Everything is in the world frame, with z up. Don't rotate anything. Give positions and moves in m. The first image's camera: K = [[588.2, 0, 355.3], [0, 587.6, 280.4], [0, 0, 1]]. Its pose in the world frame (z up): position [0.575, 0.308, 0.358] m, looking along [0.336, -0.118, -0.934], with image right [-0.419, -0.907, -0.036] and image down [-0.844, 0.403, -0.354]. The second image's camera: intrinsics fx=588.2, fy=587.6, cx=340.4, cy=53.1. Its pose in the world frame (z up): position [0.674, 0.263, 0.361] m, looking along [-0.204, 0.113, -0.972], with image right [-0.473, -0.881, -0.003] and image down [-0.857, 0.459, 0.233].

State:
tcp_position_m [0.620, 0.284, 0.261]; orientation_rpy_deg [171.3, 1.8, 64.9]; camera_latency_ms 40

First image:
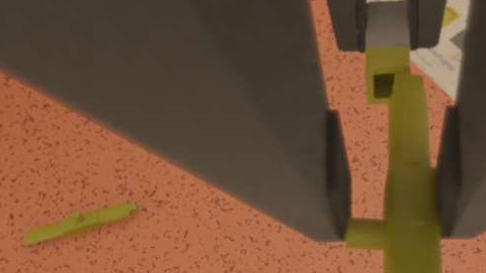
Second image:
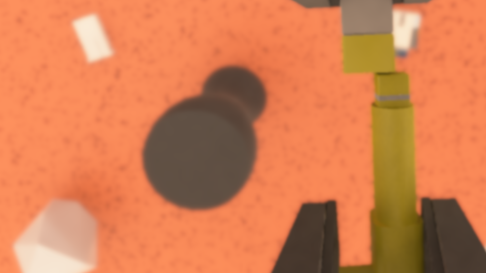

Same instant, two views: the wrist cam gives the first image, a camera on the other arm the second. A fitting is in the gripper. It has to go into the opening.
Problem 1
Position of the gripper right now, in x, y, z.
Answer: [0.620, 0.284, 0.261]
